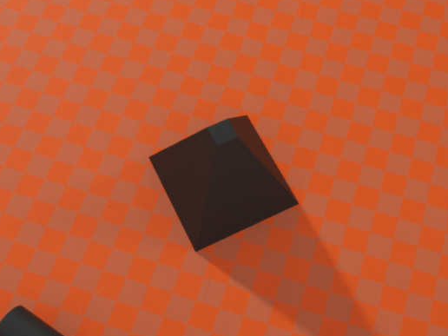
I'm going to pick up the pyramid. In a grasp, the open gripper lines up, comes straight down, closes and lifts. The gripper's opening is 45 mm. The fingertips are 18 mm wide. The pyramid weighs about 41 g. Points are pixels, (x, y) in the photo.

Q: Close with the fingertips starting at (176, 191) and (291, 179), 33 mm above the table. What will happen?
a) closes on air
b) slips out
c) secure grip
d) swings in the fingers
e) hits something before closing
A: b
